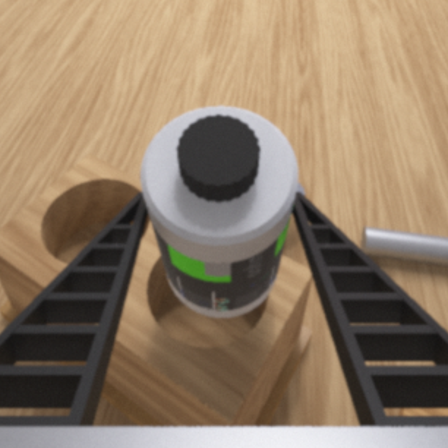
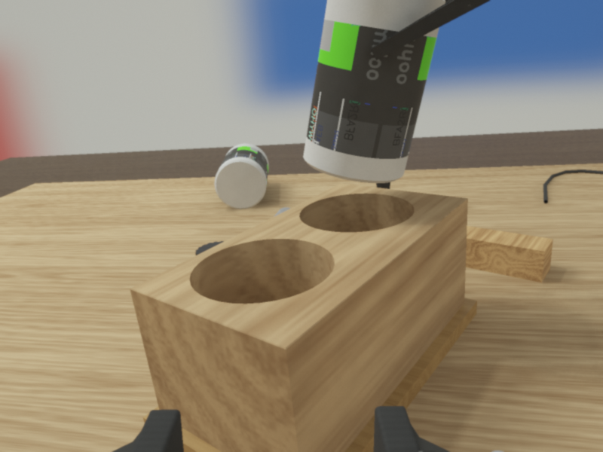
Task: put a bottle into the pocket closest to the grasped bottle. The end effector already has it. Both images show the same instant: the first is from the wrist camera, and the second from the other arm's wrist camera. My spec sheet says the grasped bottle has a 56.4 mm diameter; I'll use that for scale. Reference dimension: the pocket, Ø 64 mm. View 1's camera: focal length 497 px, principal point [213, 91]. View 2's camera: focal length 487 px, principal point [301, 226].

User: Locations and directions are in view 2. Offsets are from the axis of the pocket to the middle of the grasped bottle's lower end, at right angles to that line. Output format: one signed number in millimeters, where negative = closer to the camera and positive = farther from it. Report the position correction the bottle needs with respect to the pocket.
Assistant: -7.2

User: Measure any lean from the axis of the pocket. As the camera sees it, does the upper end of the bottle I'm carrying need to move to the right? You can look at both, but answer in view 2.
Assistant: No
